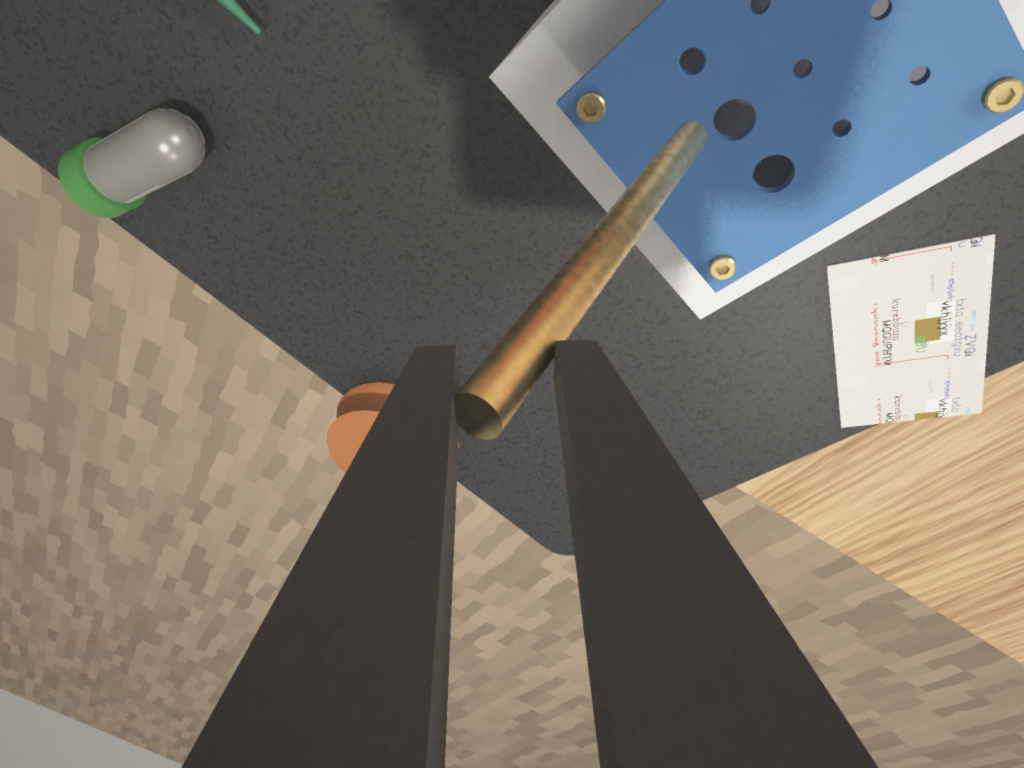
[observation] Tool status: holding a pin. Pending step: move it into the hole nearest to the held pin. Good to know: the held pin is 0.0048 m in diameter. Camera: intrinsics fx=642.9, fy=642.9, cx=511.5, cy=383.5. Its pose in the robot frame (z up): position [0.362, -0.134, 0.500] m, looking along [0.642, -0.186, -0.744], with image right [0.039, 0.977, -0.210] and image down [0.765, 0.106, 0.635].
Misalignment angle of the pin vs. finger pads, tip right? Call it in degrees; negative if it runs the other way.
28
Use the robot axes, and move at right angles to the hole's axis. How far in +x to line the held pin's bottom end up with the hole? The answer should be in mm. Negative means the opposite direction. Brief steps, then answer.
Move right ≈ 0.0 mm, along [0.04, 1.00, 0.00]
Move down in the image ≈ 0.0 mm, along [1.00, -0.04, 0.00]
x: 0.0 × 0.04 + 0.0 × 1.0 = 0.0 mm
Answer: 0.0
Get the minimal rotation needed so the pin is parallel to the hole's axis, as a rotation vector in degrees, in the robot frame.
[-14, 0, 0]
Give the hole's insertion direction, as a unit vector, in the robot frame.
[0.00, 0.00, -1.00]
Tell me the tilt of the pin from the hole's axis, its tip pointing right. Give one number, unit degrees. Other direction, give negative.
14
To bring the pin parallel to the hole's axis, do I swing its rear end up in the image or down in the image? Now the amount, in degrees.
up, 1°
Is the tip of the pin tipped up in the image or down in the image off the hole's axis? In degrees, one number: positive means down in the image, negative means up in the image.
-1
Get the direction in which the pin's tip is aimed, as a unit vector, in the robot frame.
[0.00, 0.25, -0.97]
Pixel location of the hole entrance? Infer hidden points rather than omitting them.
[691, 62]
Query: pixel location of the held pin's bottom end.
[691, 136]
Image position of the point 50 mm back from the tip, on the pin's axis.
[559, 308]
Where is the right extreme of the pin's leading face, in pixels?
[706, 139]
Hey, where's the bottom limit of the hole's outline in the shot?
[689, 75]
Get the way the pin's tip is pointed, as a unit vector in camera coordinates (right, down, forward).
[0.44, -0.59, 0.67]
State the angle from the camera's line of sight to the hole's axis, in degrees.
14°
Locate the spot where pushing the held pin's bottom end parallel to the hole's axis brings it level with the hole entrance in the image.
[691, 62]
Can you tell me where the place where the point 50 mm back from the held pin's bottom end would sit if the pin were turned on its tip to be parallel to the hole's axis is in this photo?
[689, 326]
